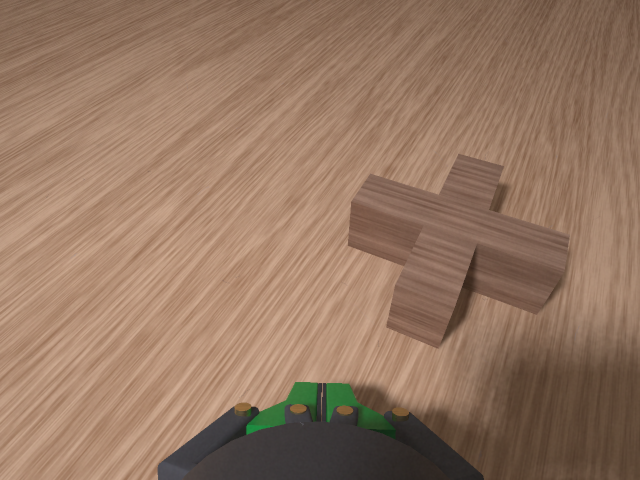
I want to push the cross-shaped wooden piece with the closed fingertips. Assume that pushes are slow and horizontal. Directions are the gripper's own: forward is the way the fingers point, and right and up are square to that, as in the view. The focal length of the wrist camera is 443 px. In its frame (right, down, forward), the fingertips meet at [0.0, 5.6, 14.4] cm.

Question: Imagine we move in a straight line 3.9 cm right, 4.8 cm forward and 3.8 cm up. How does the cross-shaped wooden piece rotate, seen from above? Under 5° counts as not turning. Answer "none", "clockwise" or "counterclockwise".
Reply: none

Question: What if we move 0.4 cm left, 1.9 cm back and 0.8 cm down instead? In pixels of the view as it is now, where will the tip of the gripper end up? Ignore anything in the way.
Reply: [307, 473]

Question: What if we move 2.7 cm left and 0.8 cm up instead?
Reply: [237, 387]

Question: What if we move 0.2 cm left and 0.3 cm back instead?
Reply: [314, 417]
